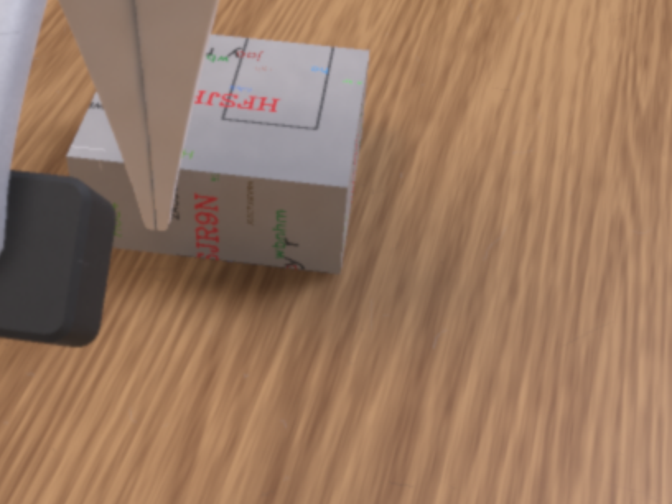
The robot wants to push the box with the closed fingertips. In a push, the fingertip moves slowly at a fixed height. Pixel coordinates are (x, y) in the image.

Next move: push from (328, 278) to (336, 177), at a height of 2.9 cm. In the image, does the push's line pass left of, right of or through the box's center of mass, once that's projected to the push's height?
Right of it

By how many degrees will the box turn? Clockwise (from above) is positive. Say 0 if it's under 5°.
-13
